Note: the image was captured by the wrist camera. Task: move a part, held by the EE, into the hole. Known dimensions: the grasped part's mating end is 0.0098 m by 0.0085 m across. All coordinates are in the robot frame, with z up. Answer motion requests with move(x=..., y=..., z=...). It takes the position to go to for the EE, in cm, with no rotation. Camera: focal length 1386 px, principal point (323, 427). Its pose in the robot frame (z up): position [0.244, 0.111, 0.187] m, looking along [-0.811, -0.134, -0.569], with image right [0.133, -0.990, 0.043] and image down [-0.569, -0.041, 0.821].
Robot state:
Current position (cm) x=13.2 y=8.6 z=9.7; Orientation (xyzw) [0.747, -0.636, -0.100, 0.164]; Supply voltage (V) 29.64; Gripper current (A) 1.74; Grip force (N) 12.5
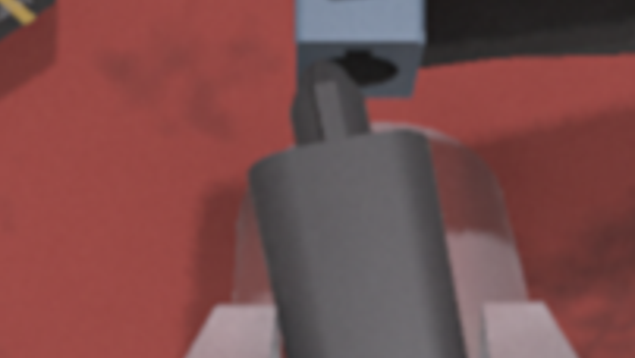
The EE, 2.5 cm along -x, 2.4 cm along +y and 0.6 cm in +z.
move(x=10.7, y=11.0, z=10.3)
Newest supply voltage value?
29.64 V
